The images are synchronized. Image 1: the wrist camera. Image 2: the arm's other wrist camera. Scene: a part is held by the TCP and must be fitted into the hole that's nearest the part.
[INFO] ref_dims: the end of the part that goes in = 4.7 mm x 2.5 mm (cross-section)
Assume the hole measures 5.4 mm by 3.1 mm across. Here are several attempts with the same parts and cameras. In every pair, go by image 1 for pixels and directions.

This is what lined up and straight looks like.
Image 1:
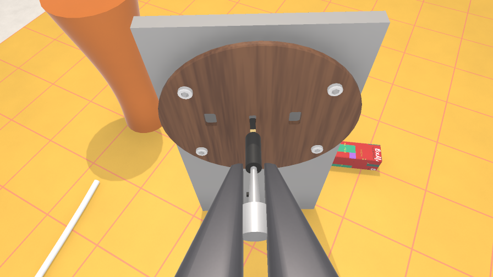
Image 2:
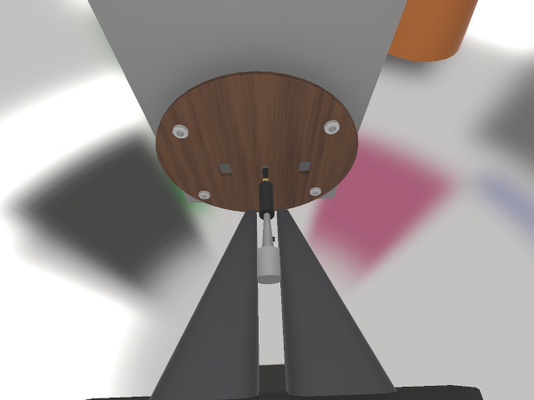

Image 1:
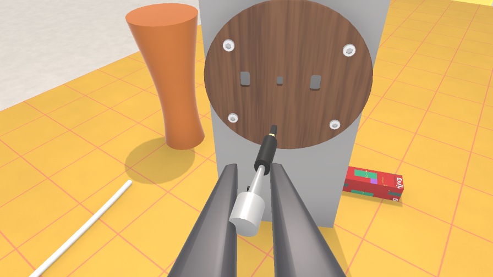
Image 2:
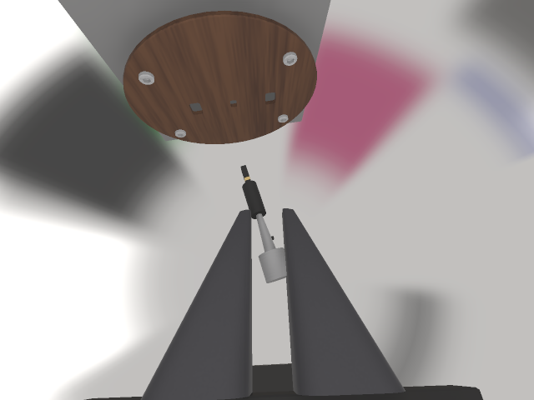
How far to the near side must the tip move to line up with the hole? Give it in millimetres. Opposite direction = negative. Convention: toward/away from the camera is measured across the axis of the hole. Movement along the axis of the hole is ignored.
3.9

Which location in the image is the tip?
[274, 128]
